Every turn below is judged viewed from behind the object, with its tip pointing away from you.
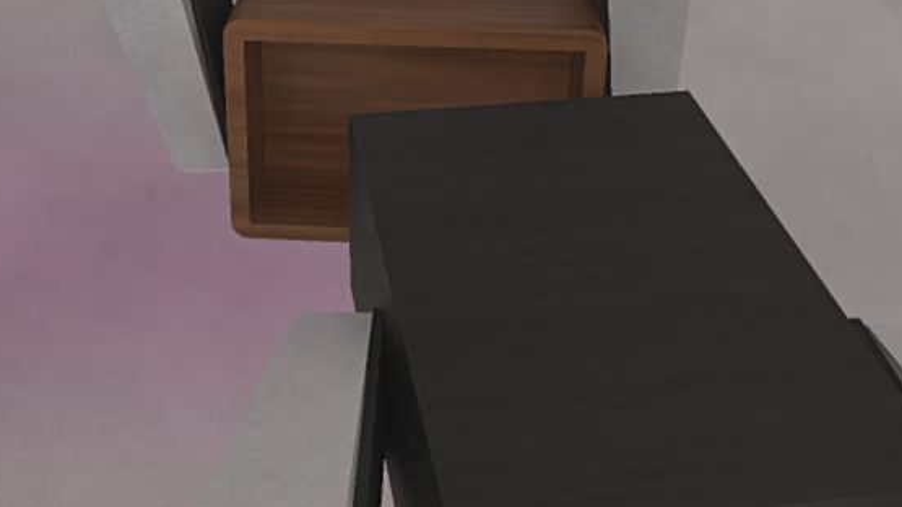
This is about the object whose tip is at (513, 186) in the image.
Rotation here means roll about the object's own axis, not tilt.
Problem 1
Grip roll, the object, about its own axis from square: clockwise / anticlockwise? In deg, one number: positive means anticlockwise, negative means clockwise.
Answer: -1.2
